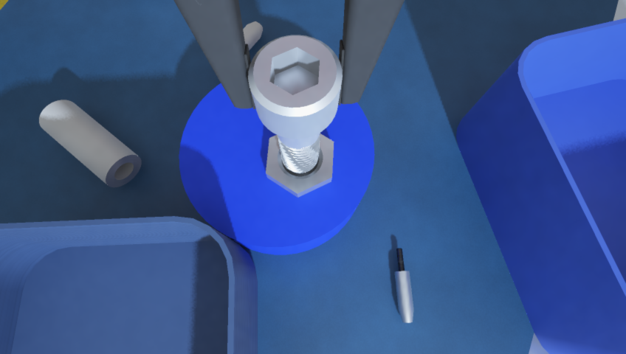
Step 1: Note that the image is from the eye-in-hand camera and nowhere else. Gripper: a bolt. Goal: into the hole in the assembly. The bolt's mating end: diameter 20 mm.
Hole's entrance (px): (300, 157)
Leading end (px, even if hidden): (300, 156)
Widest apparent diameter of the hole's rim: 38 px
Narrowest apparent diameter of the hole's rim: 35 px
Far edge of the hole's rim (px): (298, 139)
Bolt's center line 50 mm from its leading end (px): (297, 110)
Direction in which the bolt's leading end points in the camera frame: [0.02, 0.29, 0.96]
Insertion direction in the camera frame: [0.02, 0.29, 0.96]
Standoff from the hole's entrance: 1.4 mm
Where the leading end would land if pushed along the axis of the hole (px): (300, 157)
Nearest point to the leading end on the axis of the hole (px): (300, 156)
